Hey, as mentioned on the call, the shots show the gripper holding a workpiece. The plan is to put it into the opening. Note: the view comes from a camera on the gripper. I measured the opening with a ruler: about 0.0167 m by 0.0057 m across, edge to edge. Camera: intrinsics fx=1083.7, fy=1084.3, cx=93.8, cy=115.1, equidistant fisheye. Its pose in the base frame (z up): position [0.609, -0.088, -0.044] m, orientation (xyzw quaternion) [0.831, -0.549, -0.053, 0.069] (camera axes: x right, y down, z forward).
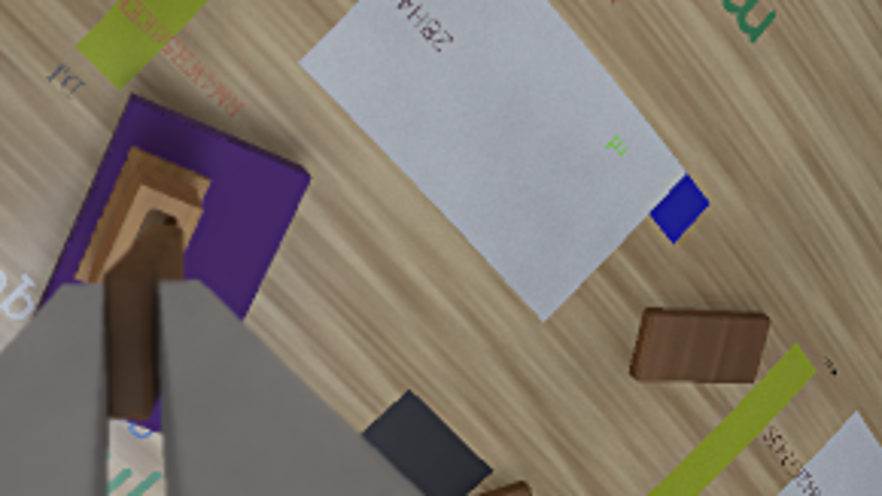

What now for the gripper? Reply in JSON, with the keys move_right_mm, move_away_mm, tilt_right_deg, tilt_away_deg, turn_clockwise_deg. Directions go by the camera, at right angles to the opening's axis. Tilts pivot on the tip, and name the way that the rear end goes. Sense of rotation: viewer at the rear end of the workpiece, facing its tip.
{"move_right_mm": -2.6, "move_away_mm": 7.6, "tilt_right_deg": 9, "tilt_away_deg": 9, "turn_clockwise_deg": 25}
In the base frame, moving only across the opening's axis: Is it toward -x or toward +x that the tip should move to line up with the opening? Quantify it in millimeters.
-x, 7.9 mm
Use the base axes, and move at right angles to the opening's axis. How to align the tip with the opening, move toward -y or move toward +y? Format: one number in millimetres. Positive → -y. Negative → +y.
1.7
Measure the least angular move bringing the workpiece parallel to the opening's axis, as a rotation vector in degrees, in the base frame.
[12, -3, 0]
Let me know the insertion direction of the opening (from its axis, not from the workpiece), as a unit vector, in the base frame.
[0.00, 0.00, -1.00]
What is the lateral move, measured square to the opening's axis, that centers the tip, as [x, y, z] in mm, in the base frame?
[-7.9, -1.7, 0.0]
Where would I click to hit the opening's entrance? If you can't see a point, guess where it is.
(144, 257)
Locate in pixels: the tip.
(166, 284)
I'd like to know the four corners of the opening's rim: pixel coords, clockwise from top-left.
(149, 206), (181, 219), (140, 307), (109, 294)
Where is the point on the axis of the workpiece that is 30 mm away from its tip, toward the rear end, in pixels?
(131, 341)
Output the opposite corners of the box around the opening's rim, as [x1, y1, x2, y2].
[109, 206, 181, 307]
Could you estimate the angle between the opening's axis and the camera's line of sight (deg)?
18°
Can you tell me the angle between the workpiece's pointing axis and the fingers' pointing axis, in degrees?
13°
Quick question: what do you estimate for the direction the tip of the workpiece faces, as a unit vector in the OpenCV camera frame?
[0.19, -0.04, 0.98]
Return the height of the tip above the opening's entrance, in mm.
37.1 mm
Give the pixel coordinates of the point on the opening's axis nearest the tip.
(153, 340)
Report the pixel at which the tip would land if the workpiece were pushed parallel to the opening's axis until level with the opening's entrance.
(154, 211)
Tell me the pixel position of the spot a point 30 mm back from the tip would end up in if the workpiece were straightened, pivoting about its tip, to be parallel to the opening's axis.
(180, 376)
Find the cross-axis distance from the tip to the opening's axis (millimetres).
8.0 mm
